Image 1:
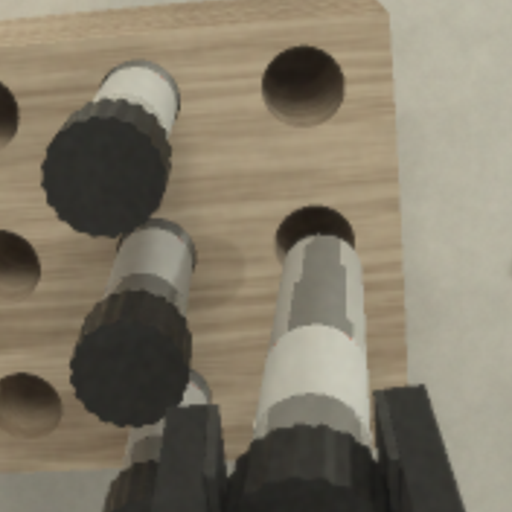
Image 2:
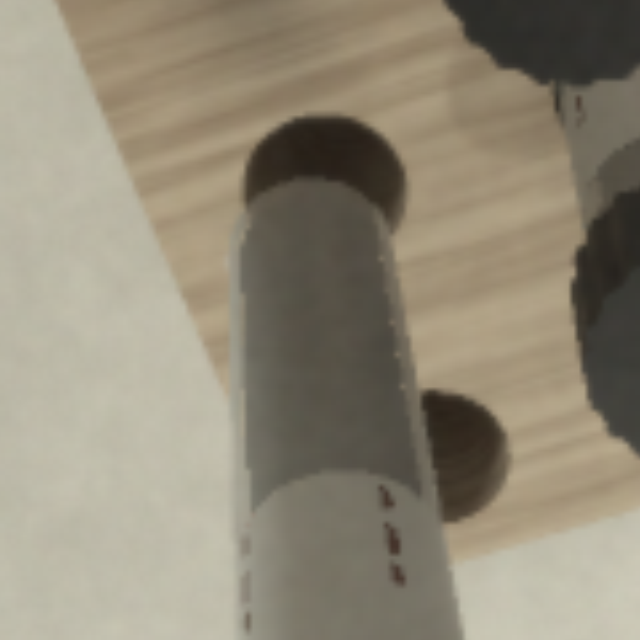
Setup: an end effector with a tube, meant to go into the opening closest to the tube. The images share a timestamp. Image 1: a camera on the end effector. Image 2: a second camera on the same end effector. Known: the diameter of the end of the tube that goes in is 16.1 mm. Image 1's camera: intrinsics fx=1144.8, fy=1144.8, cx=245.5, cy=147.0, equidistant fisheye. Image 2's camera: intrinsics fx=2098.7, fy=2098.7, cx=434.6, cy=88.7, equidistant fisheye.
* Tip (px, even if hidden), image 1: (322, 271)
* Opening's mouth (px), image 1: (314, 243)
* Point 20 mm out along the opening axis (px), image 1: (320, 276)
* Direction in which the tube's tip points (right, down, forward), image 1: [0.08, -0.19, 0.98]
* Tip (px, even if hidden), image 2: (310, 249)
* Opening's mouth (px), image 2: (324, 191)
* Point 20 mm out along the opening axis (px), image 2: (316, 273)
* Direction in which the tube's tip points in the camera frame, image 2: [-0.10, -0.37, 0.92]
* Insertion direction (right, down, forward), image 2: [-0.01, -0.35, 0.94]
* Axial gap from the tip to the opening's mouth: 15.6 mm
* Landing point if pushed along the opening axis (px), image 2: (317, 187)
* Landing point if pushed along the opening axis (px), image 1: (317, 246)
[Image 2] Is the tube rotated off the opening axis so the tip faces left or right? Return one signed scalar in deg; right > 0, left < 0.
-5
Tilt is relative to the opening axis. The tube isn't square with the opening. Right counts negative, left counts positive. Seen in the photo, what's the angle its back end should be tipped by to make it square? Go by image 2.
5°
